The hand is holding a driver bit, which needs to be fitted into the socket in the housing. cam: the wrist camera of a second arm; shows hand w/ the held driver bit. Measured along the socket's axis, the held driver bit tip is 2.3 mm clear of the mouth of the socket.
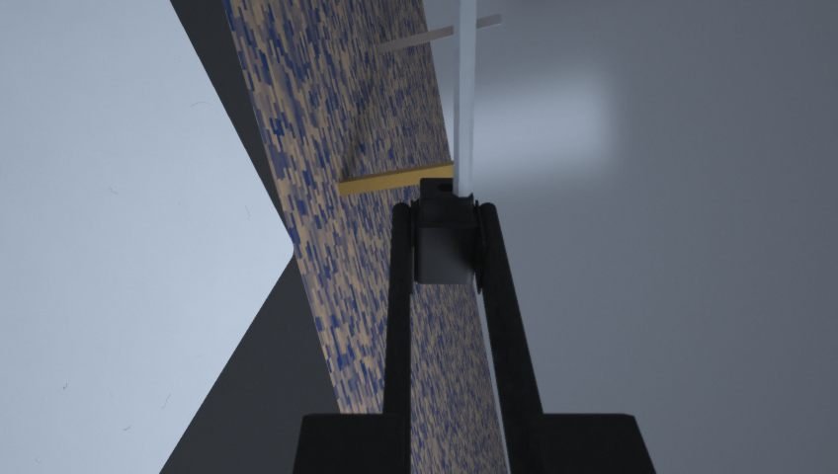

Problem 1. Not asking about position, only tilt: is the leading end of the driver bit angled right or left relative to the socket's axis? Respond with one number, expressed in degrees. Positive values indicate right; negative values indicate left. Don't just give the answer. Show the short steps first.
Leading end at x=462, y=194
30 mm back along its center line: x=464, y=50
If it were straight, that would be at x=471, y=51
The difference has a component of 7.2 px left
At about 5.31 px/mm, that's 7.2 / 5.31 = 1.4 mm
Its tail end leans asin(1.4 / 30) = 3° that way, so its leading end points right
Answer: 3
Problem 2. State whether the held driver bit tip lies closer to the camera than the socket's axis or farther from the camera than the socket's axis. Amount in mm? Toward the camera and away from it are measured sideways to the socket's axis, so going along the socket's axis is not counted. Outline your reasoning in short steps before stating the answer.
Leading end at x=462, y=194, socket at x=445, y=187
Gap along the axis ≈ 2.3 mm
Pushed straight in, it lands at x=462, y=203
Its miss has a component of 15.1 px closer to the camera
Scale that way ≈ 1.99 px/mm
Offset = 15.1 / 1.99 = 7.6 mm
Answer: closer, 7.6 mm
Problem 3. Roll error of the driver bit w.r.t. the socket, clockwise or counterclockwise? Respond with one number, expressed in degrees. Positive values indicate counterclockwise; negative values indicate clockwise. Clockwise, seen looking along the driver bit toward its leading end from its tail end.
0
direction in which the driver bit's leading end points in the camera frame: [0.04, 0.87, 0.50]
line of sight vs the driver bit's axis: 65 degrees
